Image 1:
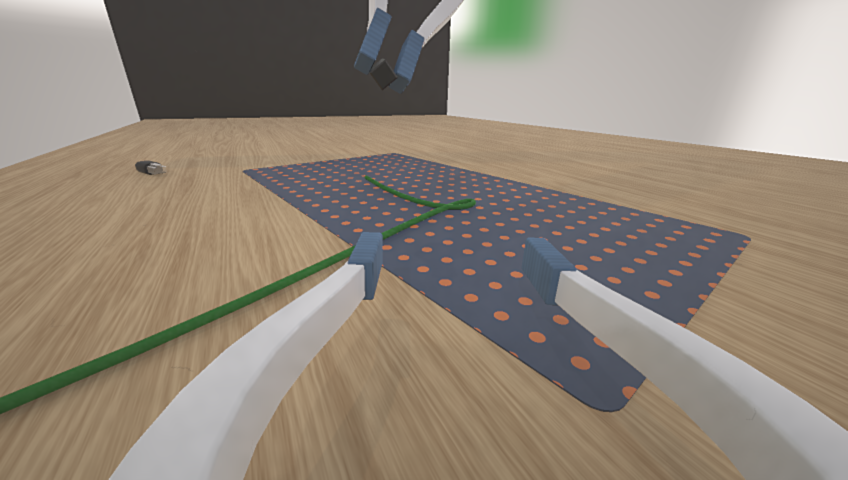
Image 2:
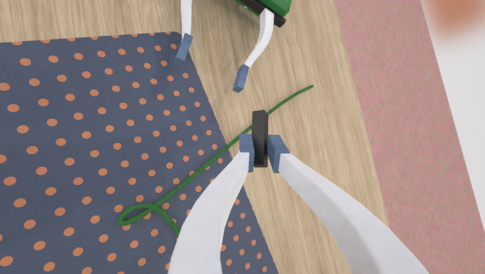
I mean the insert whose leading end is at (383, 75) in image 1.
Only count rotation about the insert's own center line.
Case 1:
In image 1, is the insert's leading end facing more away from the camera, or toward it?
Toward
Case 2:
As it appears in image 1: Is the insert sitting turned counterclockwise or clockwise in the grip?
Clockwise
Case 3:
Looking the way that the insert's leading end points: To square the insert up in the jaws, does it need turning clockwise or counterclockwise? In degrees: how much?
Clockwise, 26°
